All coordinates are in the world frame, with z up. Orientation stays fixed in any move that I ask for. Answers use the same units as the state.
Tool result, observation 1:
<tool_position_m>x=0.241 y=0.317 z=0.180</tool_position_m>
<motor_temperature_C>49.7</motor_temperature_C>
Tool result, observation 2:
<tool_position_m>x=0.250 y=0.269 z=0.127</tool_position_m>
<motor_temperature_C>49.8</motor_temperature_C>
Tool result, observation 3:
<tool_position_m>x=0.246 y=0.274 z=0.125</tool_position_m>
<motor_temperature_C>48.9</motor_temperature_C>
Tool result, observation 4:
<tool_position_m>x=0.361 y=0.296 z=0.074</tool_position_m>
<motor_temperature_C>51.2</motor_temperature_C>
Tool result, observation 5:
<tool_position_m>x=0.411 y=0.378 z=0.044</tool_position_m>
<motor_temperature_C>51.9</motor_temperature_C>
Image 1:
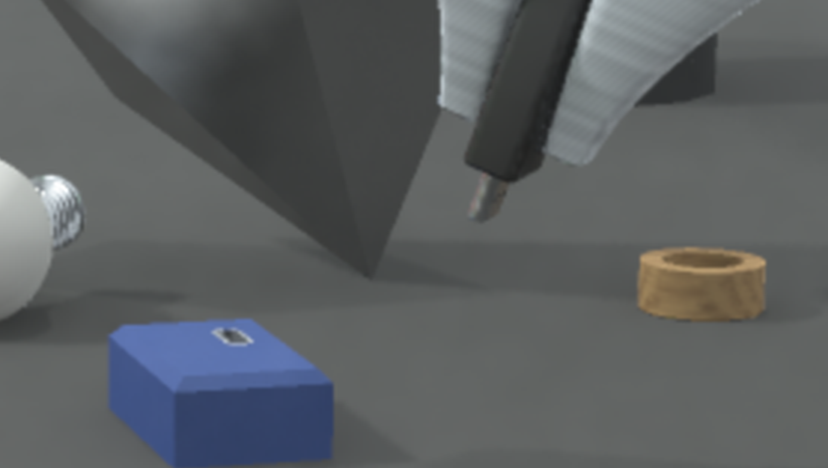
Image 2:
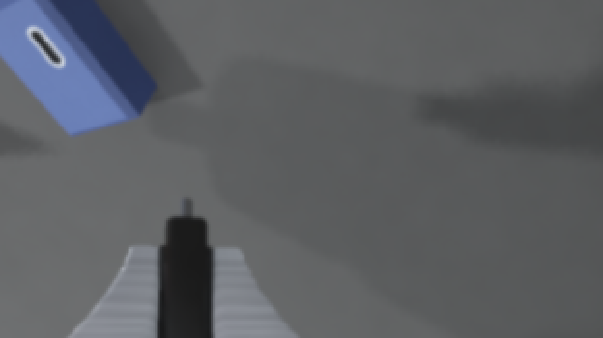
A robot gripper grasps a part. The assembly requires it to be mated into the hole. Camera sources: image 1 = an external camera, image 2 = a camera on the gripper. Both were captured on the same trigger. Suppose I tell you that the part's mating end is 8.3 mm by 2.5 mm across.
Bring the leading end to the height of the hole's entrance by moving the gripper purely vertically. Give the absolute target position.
x=0.411 y=0.378 z=0.023
